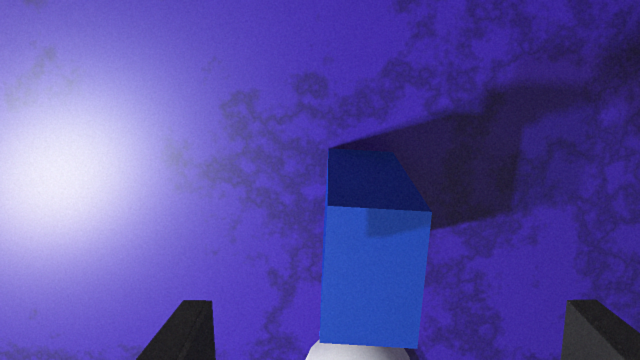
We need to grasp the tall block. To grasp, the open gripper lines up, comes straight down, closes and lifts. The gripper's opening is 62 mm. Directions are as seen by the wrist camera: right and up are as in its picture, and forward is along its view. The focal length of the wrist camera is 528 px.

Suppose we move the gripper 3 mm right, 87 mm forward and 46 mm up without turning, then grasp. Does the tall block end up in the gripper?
No.

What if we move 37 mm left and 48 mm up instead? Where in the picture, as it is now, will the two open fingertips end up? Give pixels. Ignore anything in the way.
[10, 82] and [353, 79]

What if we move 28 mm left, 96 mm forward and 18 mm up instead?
[190, 213] and [361, 213]

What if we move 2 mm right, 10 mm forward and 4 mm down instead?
[233, 351] and [546, 351]
